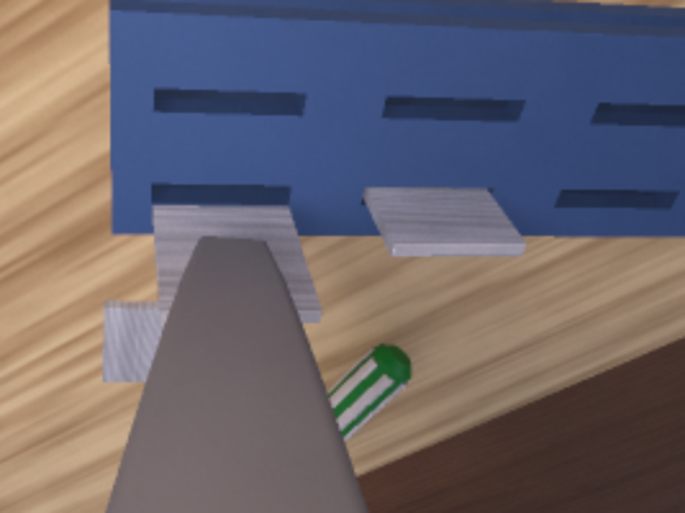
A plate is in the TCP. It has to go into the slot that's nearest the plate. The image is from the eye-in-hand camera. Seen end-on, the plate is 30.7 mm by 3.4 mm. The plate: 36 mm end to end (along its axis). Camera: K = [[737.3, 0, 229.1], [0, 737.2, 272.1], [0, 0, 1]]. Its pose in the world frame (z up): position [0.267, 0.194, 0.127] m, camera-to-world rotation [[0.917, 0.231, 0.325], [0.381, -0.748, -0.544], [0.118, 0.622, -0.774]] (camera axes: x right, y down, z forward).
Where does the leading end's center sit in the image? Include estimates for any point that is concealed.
[221, 211]

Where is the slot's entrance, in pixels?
[221, 194]

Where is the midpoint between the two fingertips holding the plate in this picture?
[229, 269]

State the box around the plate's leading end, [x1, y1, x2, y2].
[152, 204, 288, 218]

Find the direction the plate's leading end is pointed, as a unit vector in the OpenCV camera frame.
[-0.12, -0.62, 0.77]

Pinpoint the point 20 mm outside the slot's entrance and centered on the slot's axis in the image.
[231, 245]

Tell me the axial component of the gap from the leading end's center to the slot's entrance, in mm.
6.4

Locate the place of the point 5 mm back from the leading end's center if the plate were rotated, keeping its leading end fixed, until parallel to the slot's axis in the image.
[223, 224]

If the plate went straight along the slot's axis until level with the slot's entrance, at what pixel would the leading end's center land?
[218, 196]

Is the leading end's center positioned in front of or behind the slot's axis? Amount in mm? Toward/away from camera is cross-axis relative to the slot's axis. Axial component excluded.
0.3 mm behind

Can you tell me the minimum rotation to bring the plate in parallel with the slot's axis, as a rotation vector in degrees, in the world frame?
[0, 0, 0]

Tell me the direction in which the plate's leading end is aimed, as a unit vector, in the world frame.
[0.00, 0.00, -1.00]

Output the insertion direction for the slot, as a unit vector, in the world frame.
[0.00, 0.00, -1.00]
